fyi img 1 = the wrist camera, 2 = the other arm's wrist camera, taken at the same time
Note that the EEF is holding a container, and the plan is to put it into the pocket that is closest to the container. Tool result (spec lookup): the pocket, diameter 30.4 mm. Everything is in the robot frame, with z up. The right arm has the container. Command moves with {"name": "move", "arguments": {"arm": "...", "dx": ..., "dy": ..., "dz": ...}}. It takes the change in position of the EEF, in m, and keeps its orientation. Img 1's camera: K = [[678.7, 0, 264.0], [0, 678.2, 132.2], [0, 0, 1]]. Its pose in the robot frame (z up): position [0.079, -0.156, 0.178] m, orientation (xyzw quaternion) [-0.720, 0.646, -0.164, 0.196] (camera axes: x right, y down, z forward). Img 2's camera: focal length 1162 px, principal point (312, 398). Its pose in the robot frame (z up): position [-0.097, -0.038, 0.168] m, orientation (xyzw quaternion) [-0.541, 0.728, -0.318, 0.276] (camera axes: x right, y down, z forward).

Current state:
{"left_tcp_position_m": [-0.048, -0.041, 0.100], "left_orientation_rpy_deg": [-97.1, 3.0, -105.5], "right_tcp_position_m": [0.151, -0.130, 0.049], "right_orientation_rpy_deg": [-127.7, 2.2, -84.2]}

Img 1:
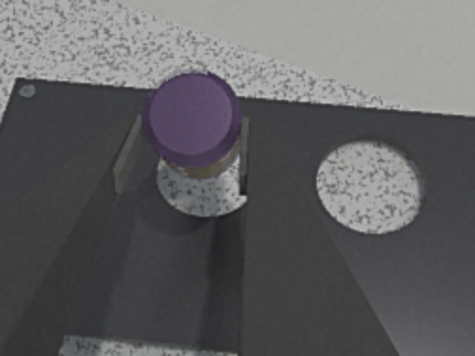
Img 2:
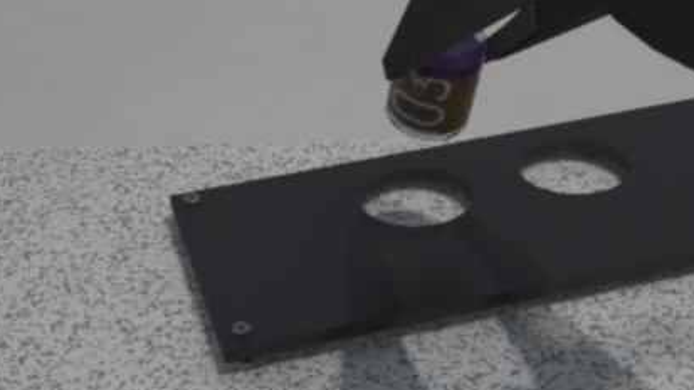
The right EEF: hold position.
{"name": "move", "arguments": {"arm": "right", "dx": 0.000, "dy": 0.000, "dz": 0.000}}
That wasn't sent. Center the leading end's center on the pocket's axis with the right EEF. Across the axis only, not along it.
{"name": "move", "arguments": {"arm": "right", "dx": 0.005, "dy": 0.001, "dz": 0.000}}
